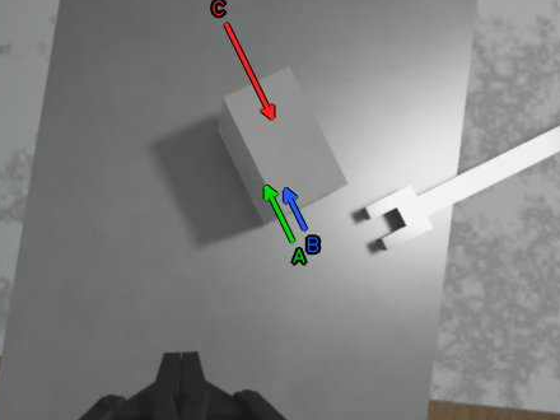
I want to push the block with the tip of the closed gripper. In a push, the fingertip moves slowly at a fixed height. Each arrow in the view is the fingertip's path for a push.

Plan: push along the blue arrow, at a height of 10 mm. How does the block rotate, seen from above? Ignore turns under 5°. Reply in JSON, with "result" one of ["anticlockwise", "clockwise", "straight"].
{"result": "straight"}
